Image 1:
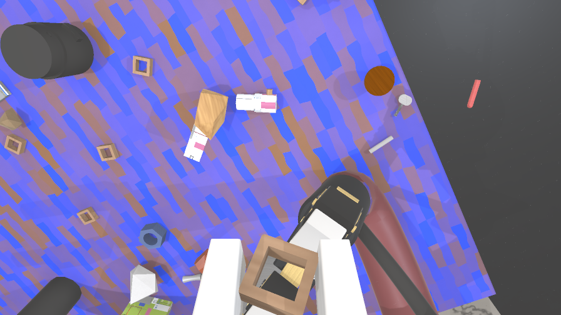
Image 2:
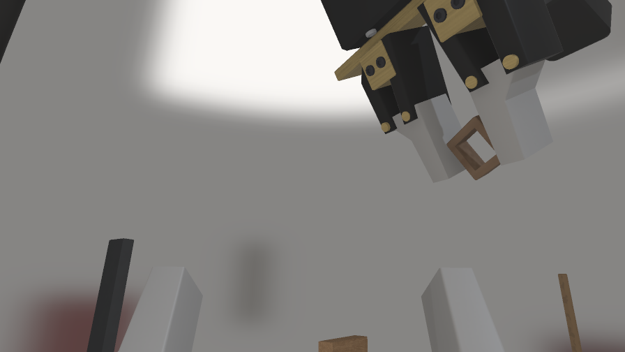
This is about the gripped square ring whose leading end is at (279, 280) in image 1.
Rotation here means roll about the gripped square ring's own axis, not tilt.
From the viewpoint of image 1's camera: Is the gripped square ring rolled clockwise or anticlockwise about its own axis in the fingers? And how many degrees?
clockwise, 20°

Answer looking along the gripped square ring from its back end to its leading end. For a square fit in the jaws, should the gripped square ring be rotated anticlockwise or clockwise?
anticlockwise

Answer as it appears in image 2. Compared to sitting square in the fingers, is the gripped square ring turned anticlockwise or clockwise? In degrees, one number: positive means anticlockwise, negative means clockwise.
20

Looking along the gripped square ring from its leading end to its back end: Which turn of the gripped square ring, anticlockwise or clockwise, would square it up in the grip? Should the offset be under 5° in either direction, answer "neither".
clockwise

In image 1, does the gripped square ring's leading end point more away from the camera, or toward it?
away
